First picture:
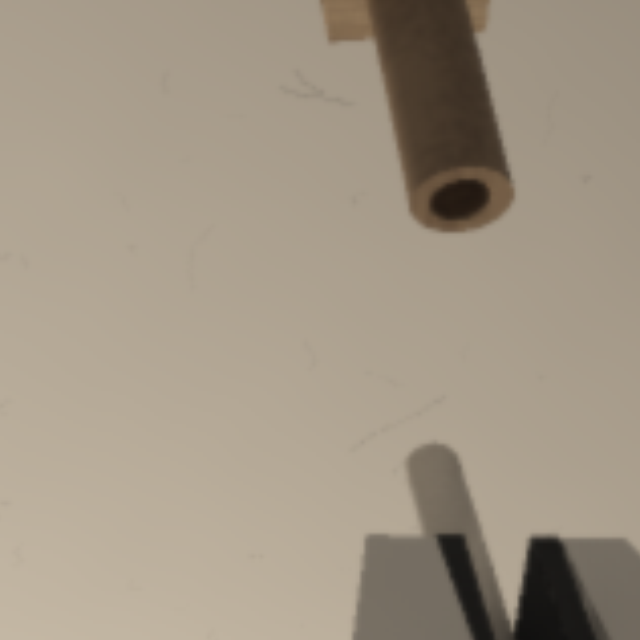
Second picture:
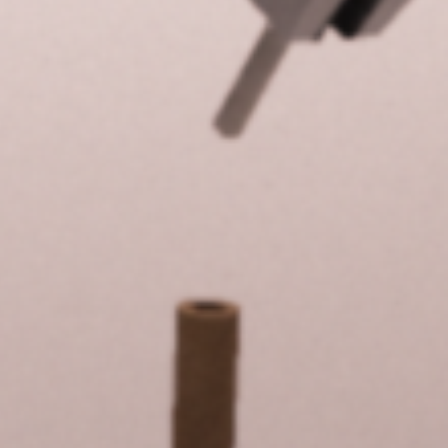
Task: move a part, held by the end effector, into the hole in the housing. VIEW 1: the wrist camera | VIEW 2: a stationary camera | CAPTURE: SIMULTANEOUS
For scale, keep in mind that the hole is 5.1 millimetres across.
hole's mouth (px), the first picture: (461, 200)
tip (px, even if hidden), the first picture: (431, 463)
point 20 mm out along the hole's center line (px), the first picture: (504, 404)
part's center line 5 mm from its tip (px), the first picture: (441, 497)
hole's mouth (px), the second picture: (208, 307)
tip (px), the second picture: (224, 132)
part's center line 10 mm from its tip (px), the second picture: (255, 75)
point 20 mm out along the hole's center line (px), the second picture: (214, 163)
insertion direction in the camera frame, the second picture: [-0.06, 0.93, 0.35]
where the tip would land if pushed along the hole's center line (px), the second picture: (217, 294)
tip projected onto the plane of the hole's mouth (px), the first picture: (389, 230)
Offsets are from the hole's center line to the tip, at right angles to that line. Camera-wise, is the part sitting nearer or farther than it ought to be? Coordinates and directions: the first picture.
farther
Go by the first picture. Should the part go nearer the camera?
Yes
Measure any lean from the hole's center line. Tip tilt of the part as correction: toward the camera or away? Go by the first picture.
As correction, the tip should be tilted 29.1° toward the camera.
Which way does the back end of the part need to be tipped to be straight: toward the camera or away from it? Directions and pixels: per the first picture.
The back end needs to be tipped away from the camera.
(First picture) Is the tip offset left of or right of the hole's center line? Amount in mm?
left, 6.5 mm
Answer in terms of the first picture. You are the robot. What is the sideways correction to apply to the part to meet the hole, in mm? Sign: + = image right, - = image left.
+6.5 mm
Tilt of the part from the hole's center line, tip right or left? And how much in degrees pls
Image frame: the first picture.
left, 4.5°
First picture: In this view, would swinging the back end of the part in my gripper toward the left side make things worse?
No
